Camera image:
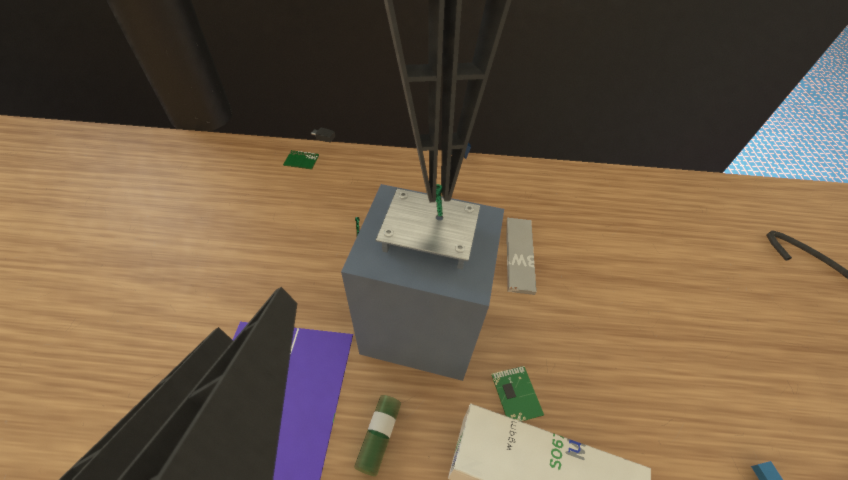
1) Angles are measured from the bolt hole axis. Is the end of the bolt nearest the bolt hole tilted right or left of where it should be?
right
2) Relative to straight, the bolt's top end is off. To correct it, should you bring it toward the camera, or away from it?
away
